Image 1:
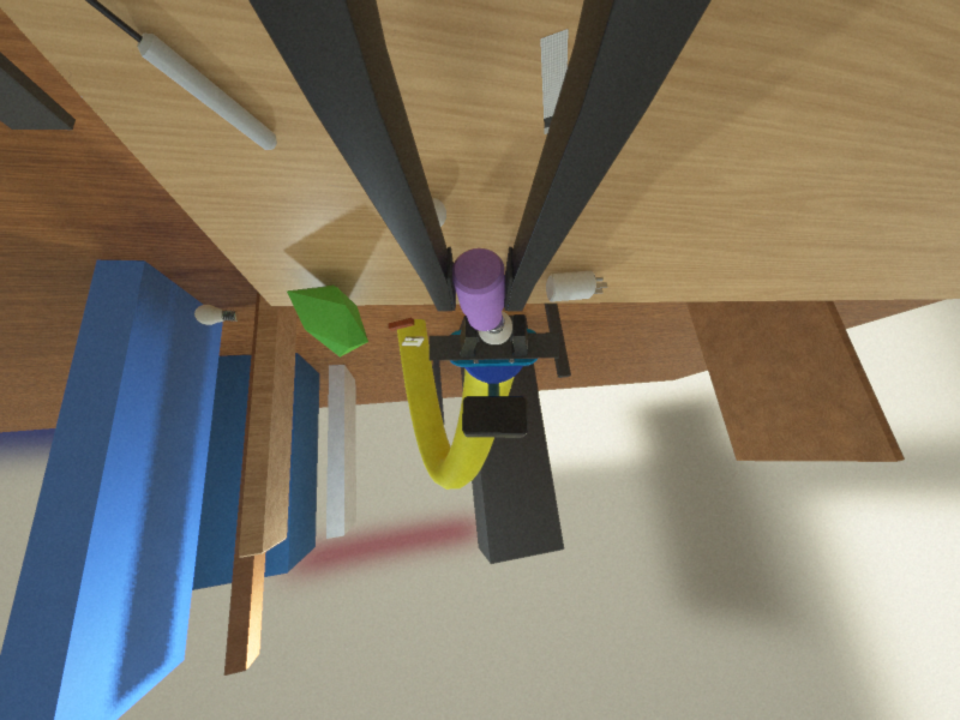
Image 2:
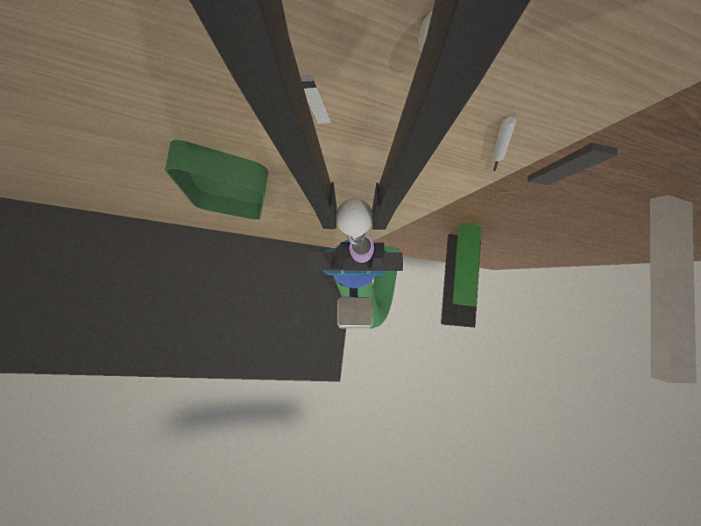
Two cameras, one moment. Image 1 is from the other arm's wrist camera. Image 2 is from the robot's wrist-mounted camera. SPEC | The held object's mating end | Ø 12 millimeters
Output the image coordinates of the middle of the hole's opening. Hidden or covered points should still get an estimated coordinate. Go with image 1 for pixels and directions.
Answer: (484, 315)

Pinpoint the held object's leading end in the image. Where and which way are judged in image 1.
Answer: (492, 319)

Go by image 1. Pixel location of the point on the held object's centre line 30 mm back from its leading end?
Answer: (495, 328)

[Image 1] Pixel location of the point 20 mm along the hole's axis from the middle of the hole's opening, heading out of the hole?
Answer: (487, 331)

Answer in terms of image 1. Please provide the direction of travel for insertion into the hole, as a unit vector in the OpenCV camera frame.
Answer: [-0.08, -0.29, -0.95]

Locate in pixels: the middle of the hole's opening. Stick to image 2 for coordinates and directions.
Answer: (361, 245)

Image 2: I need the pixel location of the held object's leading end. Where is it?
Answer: (356, 236)

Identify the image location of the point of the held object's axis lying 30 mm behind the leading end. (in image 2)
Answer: (353, 212)

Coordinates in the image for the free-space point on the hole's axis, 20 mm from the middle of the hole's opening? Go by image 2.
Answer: (361, 240)

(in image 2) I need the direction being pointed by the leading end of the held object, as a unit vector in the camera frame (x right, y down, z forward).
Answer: [0.06, 0.31, 0.95]

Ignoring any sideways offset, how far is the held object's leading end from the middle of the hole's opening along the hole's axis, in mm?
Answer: 14 mm

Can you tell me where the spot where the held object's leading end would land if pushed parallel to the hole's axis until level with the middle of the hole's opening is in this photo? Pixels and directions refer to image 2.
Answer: (356, 240)

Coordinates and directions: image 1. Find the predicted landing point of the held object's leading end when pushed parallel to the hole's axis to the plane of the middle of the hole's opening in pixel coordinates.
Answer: (491, 307)

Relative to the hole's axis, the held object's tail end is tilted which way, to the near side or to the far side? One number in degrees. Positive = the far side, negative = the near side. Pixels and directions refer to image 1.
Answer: 14

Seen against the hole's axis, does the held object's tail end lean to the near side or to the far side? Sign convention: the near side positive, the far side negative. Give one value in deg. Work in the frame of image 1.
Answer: -14

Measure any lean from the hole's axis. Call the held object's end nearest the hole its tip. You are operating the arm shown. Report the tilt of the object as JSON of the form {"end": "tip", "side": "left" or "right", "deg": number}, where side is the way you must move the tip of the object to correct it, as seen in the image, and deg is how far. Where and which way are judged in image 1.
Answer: {"end": "tip", "side": "right", "deg": 2}

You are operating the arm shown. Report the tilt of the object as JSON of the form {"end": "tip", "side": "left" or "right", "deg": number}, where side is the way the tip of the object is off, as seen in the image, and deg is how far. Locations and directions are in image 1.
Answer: {"end": "tip", "side": "left", "deg": 2}

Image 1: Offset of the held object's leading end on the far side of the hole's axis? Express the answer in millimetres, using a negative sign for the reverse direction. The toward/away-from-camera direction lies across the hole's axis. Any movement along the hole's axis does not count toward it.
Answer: 3

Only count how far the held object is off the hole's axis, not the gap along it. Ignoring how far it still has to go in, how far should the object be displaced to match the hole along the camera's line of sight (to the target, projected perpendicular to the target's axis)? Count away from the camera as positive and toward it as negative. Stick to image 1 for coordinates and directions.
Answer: -3 mm

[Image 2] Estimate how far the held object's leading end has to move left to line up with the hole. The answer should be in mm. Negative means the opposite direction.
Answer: -3

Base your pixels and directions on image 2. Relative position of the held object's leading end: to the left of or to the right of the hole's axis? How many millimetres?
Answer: Left, 3 mm
